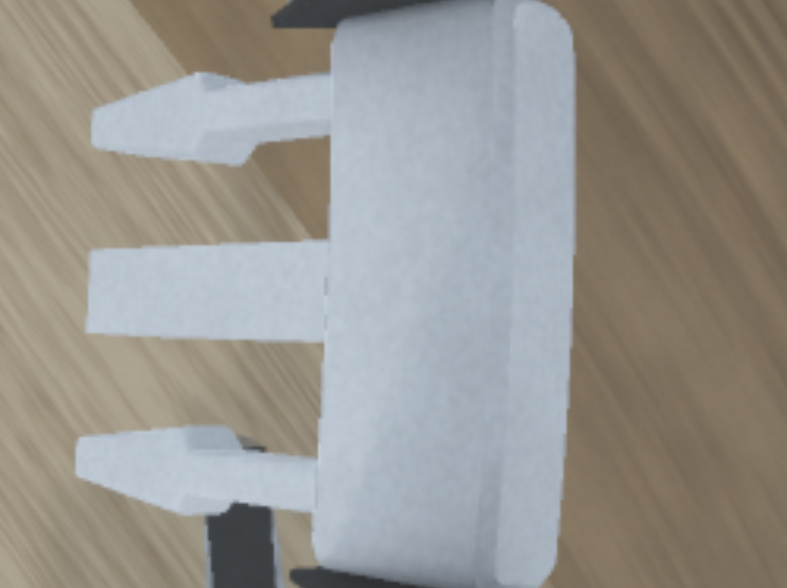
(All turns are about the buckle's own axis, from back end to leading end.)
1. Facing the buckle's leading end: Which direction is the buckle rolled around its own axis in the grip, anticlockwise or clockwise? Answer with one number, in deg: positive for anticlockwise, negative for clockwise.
5.1

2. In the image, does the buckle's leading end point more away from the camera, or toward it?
away

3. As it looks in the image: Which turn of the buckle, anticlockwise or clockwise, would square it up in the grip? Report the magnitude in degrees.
anticlockwise, 5.1°
